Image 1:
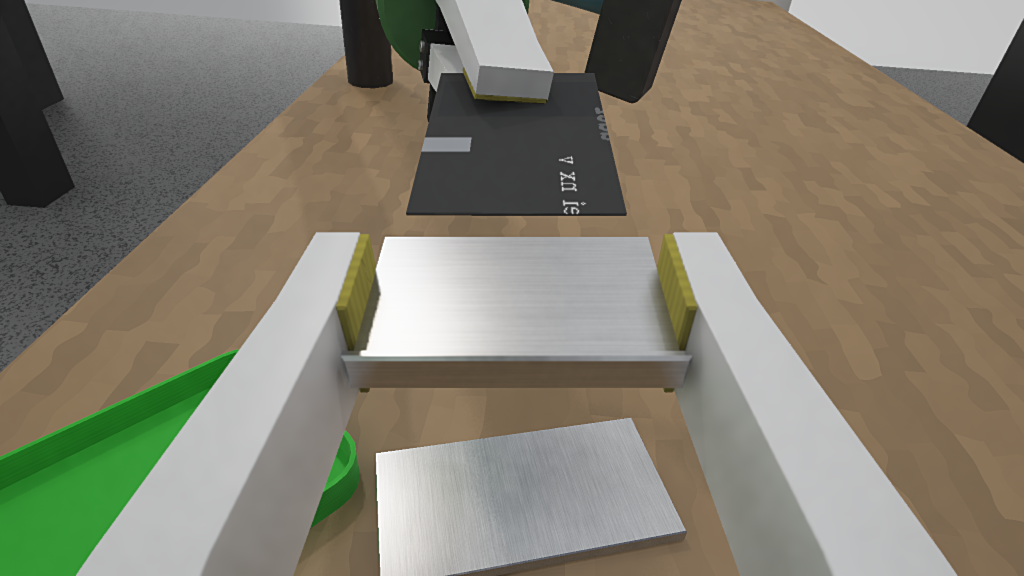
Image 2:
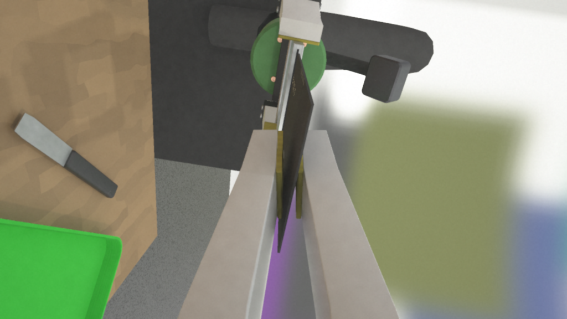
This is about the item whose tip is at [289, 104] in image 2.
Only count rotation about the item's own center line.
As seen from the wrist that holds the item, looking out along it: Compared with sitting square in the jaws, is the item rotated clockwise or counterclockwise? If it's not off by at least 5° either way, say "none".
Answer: Clockwise
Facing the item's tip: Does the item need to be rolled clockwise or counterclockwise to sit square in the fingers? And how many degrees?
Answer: Clockwise, 10°
